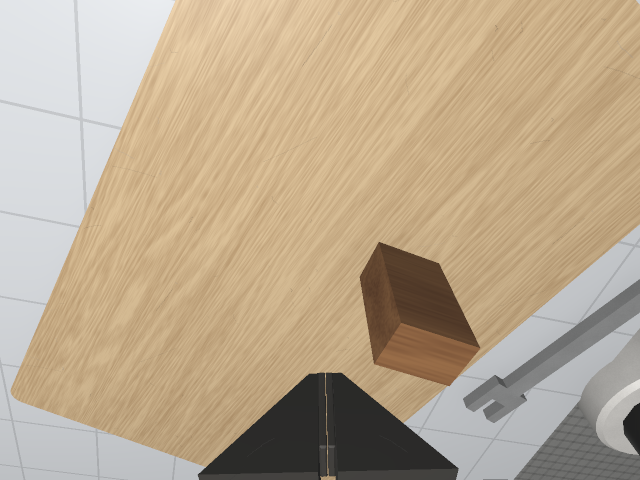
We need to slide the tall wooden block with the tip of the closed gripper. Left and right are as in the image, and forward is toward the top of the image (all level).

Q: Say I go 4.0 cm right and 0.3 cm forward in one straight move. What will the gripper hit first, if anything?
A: Nothing
